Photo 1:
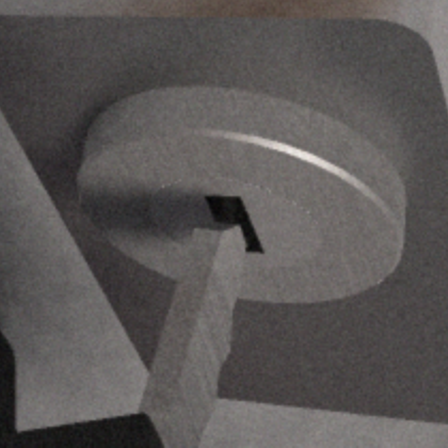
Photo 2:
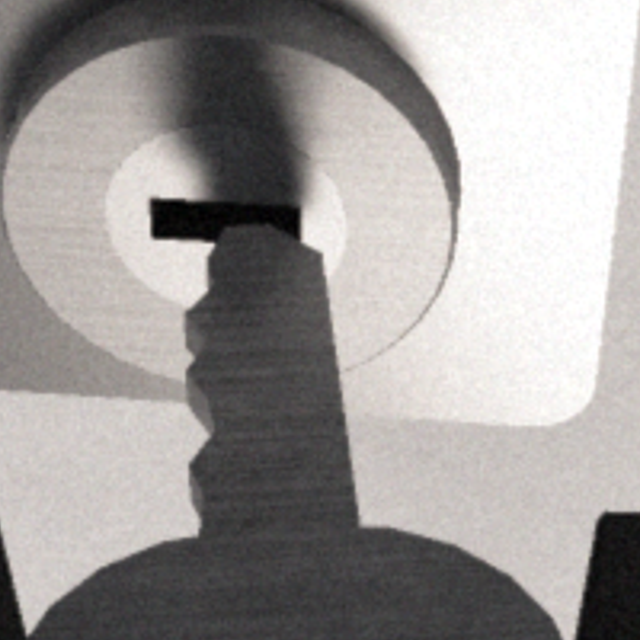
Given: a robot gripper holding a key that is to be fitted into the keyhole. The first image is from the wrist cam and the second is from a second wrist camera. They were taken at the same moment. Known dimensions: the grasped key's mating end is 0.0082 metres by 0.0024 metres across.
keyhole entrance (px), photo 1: [234, 224]
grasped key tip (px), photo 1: [228, 233]
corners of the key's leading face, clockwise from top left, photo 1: [211, 221], [239, 224], [246, 244], [218, 241]
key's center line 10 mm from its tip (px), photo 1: [198, 340]
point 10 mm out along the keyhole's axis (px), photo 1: [217, 341]
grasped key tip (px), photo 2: [247, 242]
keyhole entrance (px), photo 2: [226, 222]
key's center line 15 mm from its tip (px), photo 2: [263, 409]
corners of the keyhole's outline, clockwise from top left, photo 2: [148, 196], [302, 205], [302, 248], [150, 238]
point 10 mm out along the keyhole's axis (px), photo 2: [203, 335]
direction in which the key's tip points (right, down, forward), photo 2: [-0.09, -0.56, 0.83]
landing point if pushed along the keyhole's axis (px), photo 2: [250, 224]
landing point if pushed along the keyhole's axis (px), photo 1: [231, 214]
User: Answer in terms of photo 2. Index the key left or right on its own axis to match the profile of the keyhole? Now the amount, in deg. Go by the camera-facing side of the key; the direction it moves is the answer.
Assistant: 1° right
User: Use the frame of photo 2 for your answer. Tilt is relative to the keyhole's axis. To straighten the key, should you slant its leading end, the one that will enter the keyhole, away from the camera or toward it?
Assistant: toward
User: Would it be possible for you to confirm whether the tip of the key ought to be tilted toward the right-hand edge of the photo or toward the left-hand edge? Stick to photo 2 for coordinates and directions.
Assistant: It ought to be tilted toward the right-hand edge.
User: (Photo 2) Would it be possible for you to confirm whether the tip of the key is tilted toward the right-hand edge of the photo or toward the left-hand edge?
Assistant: It is tilted toward the left-hand edge.
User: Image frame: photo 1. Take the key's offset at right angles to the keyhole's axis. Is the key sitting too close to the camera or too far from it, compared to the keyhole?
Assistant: Too close
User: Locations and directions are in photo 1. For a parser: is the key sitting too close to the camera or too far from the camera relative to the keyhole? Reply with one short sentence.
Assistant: It is too close to the camera.
